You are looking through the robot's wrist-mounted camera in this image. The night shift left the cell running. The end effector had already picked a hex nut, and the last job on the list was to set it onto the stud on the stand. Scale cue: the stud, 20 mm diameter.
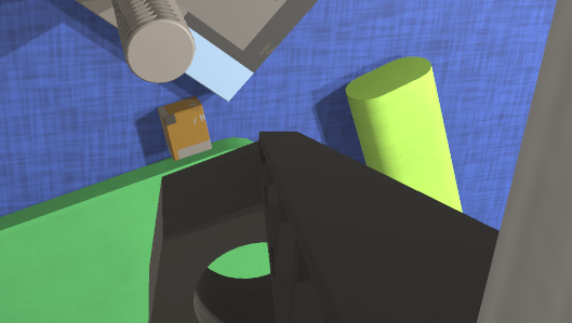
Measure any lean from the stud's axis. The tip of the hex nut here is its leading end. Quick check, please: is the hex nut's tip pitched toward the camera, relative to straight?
No
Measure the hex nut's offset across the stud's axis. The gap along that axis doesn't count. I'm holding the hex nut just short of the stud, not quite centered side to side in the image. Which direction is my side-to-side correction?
Leftward.
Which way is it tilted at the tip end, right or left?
right
